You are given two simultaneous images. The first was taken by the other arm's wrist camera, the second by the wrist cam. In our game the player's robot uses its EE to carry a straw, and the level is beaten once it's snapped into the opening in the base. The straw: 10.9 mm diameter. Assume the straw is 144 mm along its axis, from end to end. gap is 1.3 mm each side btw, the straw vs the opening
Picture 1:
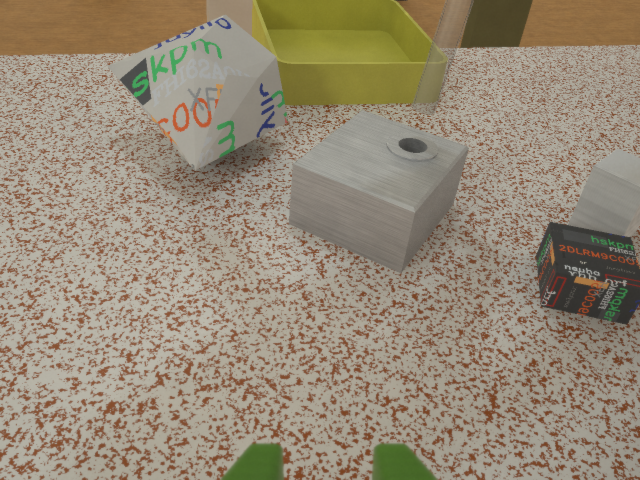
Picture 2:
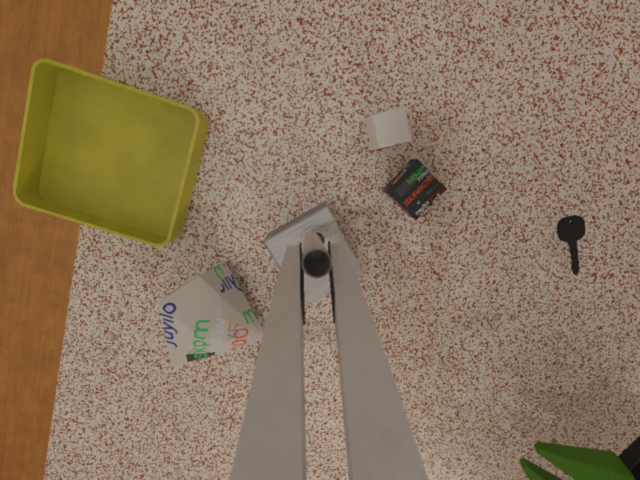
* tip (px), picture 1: (423, 109)
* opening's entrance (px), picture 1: (412, 145)
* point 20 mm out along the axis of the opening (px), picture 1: (421, 105)
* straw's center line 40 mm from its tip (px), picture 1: (453, 20)
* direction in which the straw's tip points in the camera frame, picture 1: [-0.21, 0.79, 0.57]
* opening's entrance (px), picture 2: (316, 240)
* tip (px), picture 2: (311, 238)
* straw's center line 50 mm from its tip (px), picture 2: (312, 243)
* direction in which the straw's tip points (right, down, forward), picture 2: [-0.02, -0.08, 1.00]
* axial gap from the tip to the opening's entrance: 15 mm
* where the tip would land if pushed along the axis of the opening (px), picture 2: (311, 234)
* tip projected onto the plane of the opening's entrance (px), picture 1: (416, 139)
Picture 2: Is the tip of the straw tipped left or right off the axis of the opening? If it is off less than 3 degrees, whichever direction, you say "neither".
neither
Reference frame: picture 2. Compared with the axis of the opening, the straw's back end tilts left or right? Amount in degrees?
right, 1 degree
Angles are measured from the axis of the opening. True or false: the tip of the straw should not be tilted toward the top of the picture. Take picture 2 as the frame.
False
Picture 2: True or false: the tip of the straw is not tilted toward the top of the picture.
True
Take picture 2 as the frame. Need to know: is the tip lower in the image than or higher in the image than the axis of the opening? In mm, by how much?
higher, 5 mm
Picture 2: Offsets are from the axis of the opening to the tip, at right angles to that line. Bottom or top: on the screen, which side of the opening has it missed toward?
top
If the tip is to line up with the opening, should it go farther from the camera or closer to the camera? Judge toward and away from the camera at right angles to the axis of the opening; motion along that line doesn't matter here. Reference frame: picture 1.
closer
